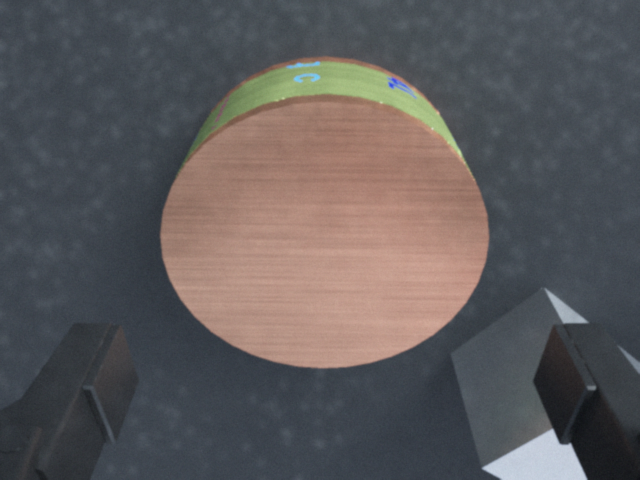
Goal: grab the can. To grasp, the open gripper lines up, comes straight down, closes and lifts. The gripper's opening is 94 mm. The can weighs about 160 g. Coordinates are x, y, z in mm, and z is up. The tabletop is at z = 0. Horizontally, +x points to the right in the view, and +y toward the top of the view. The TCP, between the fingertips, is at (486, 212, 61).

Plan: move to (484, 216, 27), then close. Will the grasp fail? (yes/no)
no
